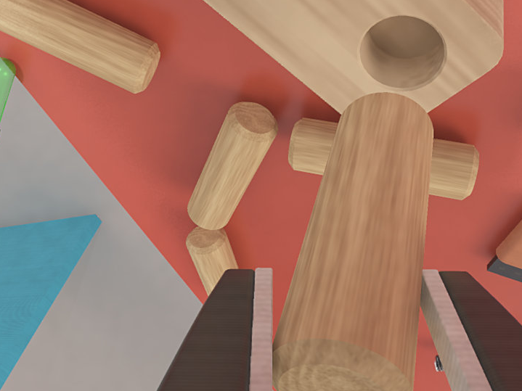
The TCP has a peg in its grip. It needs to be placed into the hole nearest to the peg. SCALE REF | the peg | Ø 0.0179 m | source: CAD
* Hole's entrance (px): (400, 55)
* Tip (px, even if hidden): (385, 127)
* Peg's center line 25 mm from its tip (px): (369, 212)
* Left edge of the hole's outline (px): (359, 49)
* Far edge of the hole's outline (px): (394, 88)
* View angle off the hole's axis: 33°
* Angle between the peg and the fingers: 20°
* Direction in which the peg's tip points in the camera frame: [0.26, -0.64, 0.72]
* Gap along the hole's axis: 24 mm
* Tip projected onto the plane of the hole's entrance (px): (399, 58)
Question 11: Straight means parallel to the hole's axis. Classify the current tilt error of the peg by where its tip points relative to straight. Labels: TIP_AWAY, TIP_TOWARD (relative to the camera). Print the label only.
TIP_AWAY
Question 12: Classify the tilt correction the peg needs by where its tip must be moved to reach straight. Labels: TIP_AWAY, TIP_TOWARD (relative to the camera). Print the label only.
TIP_TOWARD
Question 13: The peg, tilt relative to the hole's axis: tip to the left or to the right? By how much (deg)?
0°
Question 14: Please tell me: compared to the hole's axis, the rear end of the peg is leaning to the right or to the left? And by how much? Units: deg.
0°
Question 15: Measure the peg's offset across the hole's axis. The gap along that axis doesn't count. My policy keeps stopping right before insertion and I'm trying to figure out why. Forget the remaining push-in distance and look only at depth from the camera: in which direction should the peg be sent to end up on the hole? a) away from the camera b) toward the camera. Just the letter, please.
b
